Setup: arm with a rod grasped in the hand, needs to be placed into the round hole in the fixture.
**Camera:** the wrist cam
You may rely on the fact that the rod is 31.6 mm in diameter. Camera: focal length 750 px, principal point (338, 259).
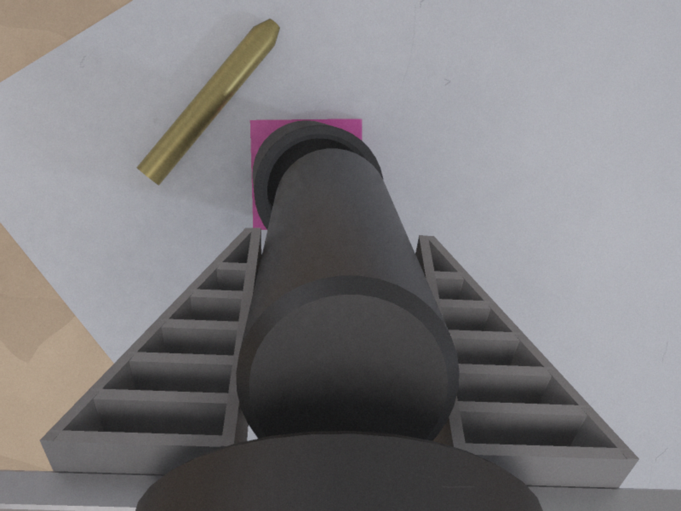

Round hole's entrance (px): (319, 191)
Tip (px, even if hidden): (331, 203)
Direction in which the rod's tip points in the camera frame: [-0.03, -0.30, 0.95]
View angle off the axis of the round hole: 8.7°
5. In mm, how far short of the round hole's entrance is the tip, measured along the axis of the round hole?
Can't tell exactly when looking along the axis: roughly 15 to 39 mm. A look from the side would settle it.
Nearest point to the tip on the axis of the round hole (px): (327, 201)
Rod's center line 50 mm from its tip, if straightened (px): (357, 234)
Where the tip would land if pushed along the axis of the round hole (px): (323, 193)
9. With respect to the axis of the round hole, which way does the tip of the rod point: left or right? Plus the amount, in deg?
Right, 5.2°
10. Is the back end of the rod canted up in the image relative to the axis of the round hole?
No
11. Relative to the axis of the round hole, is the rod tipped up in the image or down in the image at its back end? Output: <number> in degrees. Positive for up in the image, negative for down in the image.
-5.5
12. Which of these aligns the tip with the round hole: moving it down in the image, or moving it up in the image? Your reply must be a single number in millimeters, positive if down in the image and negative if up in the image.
-0.7
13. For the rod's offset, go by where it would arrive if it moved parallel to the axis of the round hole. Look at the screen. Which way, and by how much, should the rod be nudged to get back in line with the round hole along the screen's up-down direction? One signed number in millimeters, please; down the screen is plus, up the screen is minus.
-0.7 mm
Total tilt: 7.6°
